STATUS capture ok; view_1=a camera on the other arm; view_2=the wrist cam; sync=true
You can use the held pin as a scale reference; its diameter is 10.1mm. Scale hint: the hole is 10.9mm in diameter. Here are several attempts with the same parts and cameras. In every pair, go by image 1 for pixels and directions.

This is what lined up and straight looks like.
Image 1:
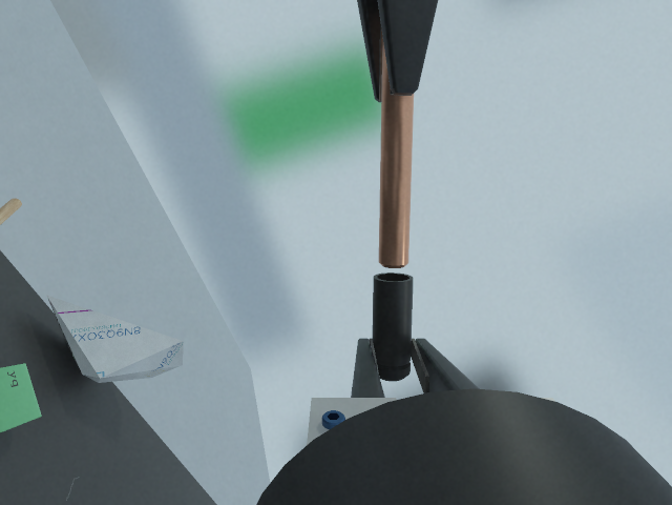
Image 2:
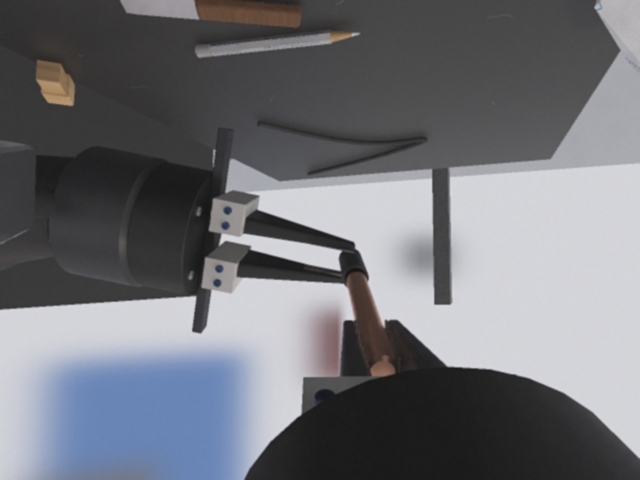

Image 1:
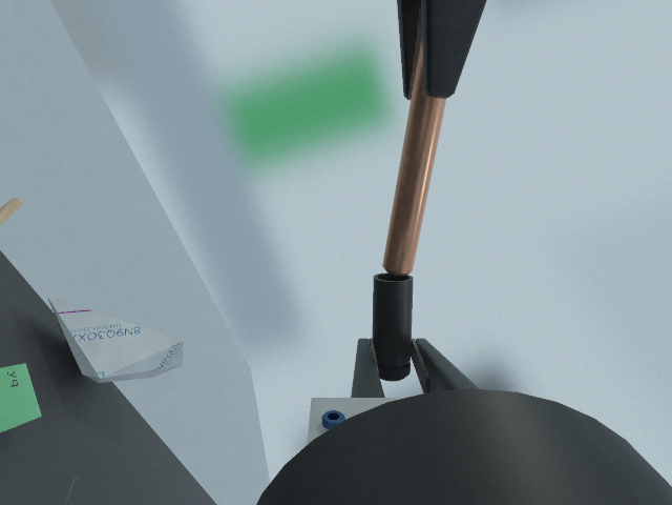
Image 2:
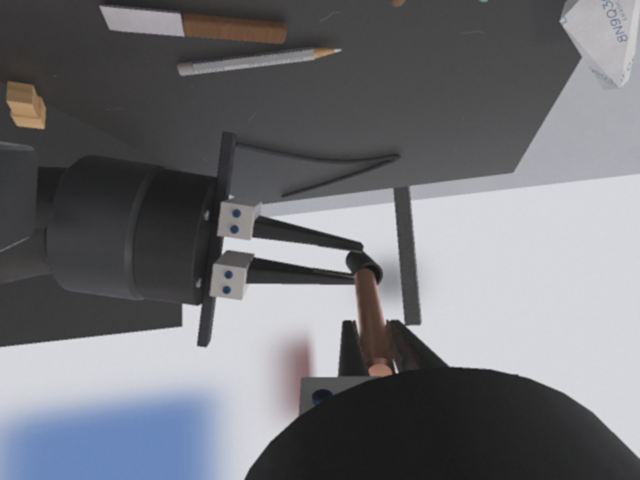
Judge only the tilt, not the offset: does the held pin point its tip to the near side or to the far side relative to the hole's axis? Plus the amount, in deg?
7 deg to the far side

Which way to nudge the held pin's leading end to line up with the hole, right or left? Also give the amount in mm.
1 mm left

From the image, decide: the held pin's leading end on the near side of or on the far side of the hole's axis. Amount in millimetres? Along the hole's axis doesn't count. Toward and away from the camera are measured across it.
3 mm to the near side

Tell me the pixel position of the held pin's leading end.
[396, 271]

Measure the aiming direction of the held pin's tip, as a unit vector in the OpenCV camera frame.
[-0.13, 0.94, 0.31]

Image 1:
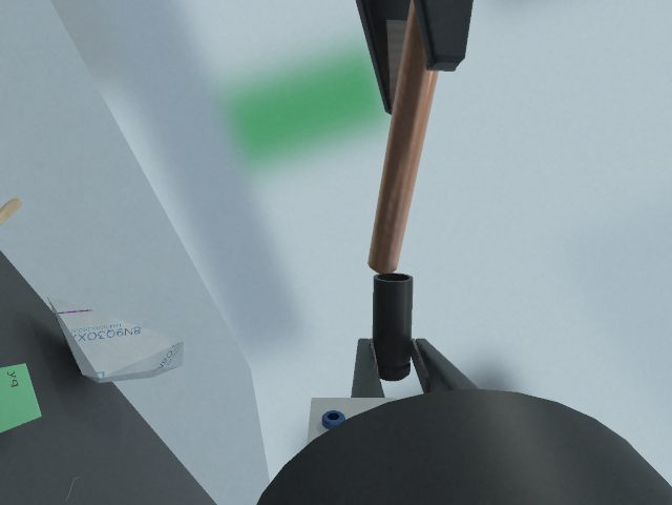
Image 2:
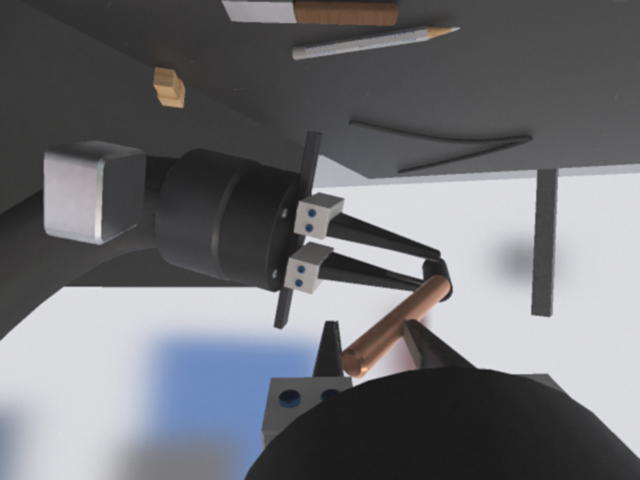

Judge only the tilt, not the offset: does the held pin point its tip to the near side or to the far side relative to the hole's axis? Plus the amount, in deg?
22 deg to the far side

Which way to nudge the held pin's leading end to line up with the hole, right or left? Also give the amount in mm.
4 mm right

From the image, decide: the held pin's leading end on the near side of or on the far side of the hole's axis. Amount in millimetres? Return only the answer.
1 mm to the near side

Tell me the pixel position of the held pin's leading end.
[382, 267]

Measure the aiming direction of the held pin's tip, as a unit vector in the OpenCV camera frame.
[-0.09, 0.83, 0.54]

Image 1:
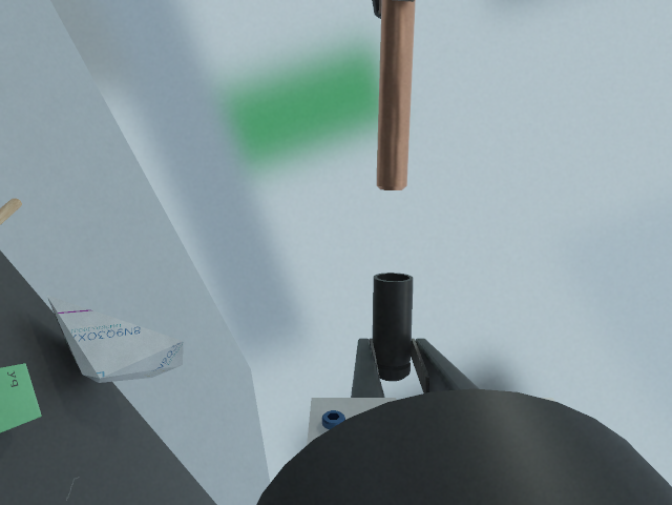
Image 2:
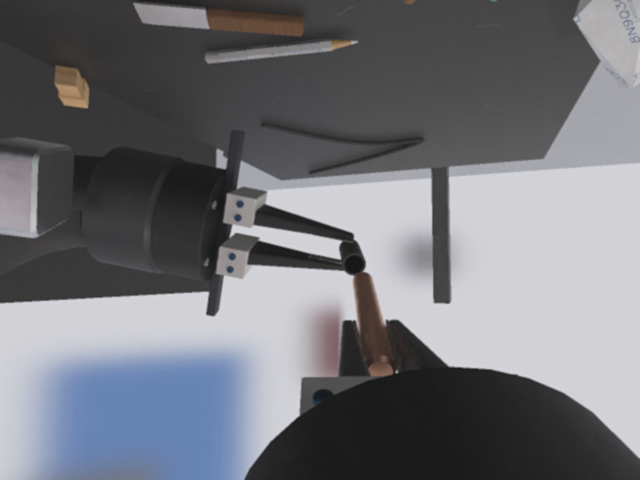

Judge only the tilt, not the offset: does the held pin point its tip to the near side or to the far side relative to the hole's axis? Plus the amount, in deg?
3 deg to the far side

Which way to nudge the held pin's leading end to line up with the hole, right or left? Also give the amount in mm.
1 mm right

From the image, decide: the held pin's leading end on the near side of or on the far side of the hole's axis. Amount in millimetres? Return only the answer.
1 mm to the far side

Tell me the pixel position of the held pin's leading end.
[391, 189]

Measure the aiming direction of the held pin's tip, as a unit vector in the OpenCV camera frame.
[-0.01, 0.97, 0.23]

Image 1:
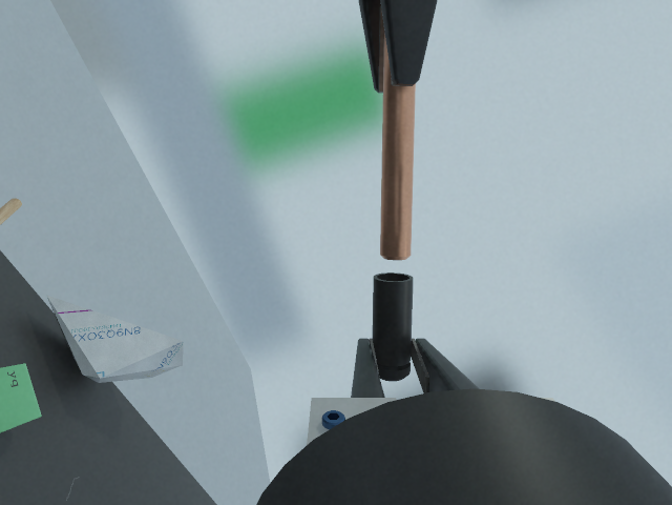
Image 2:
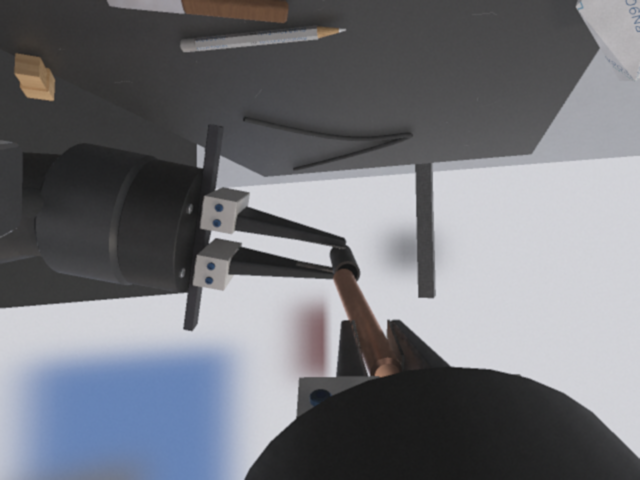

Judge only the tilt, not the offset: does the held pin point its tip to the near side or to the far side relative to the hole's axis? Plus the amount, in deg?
4 deg to the near side

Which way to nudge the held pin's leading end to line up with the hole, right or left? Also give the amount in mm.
1 mm left

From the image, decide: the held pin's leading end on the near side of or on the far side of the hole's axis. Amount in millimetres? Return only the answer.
3 mm to the near side

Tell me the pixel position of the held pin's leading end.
[395, 258]

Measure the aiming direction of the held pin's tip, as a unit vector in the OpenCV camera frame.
[-0.01, 0.99, 0.12]

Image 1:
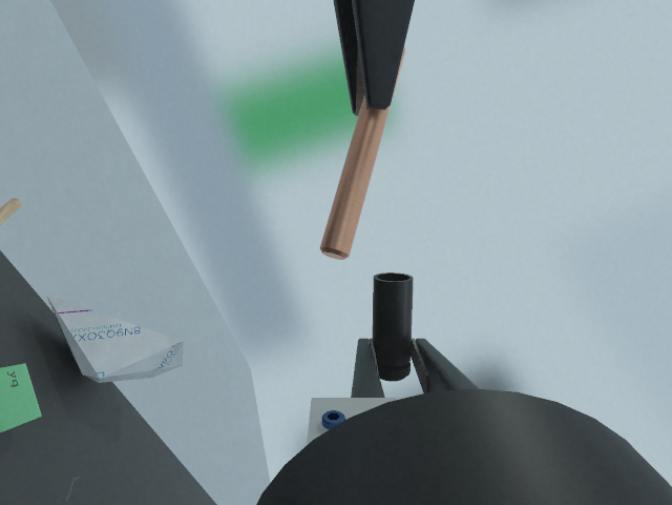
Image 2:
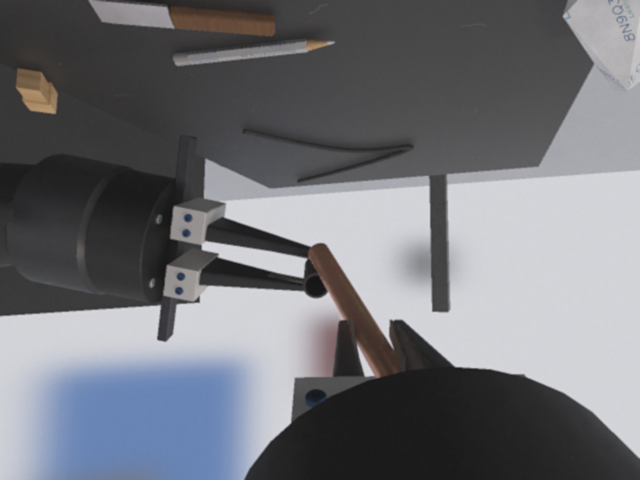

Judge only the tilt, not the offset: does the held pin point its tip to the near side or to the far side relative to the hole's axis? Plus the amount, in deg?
24 deg to the near side

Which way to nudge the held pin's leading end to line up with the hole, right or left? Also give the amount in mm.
20 mm right

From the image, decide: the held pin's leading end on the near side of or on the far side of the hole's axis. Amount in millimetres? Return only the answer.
5 mm to the near side

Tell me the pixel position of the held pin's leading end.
[333, 256]

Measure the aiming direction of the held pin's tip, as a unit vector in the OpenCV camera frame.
[-0.27, 0.94, -0.21]
